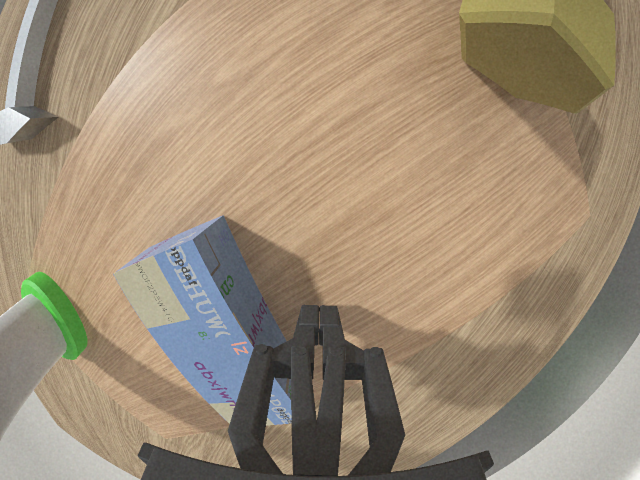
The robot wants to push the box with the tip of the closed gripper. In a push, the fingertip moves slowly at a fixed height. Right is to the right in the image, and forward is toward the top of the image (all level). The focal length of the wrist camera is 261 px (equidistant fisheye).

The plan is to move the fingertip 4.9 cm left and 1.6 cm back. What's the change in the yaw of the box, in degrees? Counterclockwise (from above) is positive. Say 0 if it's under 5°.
0

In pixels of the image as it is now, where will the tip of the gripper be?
(231, 335)

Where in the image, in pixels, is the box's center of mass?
(223, 342)

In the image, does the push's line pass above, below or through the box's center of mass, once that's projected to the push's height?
Through it
